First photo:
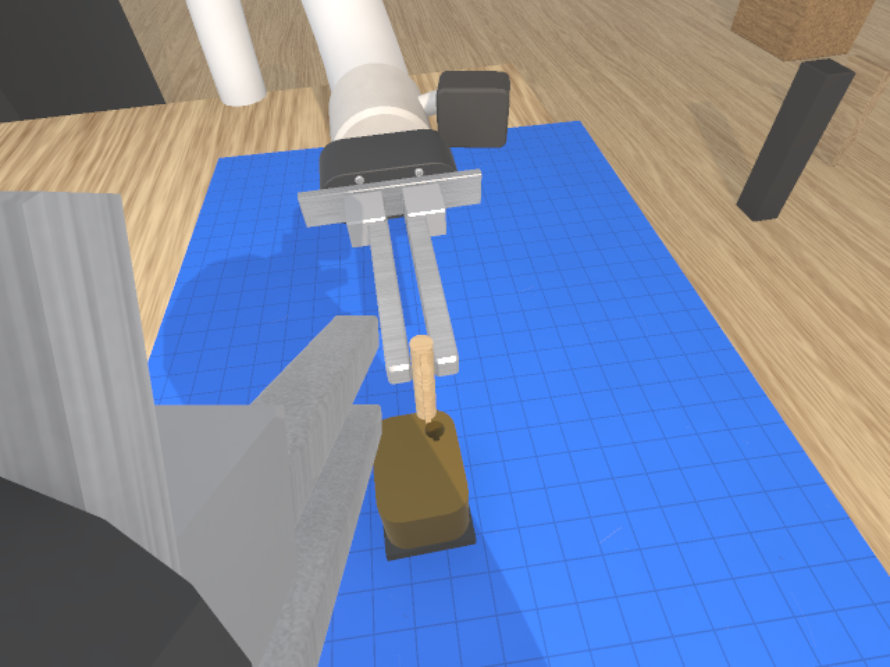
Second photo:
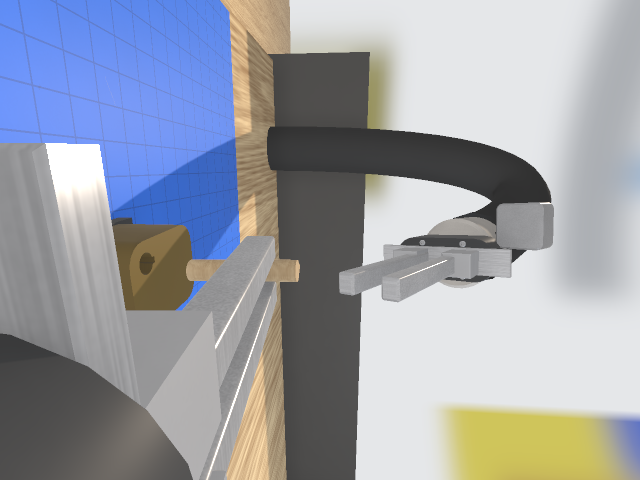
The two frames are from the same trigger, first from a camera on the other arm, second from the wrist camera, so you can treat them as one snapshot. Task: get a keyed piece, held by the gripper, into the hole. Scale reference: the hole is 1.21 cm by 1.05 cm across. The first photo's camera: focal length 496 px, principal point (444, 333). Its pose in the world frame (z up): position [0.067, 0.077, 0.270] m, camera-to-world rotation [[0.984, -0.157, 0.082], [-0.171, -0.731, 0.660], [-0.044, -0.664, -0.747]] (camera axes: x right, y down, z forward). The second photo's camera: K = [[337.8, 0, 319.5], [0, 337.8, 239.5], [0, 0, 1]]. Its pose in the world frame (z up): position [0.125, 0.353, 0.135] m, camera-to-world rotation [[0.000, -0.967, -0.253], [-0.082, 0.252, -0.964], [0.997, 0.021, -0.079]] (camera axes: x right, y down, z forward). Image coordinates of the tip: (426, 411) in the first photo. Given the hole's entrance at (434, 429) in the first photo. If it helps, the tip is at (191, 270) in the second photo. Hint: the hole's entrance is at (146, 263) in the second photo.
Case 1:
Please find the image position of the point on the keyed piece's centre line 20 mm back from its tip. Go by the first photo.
(424, 386)

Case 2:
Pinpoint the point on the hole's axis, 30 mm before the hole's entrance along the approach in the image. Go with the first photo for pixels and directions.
(431, 397)

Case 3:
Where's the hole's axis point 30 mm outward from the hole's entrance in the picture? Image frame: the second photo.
(209, 265)

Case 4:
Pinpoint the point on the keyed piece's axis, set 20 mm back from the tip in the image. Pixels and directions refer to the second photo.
(233, 270)

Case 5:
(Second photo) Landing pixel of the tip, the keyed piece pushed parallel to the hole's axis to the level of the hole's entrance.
(149, 269)

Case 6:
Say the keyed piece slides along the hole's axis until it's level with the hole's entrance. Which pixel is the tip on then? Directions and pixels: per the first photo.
(429, 433)

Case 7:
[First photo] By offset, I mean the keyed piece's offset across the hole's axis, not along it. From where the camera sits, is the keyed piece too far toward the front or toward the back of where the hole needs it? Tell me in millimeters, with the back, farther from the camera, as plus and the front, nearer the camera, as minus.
-1.6 mm

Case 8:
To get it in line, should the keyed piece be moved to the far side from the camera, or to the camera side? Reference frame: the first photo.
To the far side from the camera, 1.6 mm.

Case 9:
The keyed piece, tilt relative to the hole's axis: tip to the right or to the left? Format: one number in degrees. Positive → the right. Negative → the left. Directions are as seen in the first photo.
-2

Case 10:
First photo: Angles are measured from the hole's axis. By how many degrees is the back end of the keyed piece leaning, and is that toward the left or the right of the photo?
2°, toward the right.

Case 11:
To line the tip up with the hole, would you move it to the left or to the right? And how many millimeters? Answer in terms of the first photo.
Right, 3.1 mm

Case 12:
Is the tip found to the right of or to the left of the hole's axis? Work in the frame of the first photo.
Left
